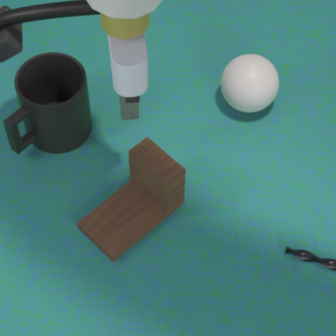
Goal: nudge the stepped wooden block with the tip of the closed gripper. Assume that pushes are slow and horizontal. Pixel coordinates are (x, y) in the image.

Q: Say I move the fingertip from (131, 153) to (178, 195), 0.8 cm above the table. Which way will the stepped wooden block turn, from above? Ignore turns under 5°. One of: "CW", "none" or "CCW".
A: CW
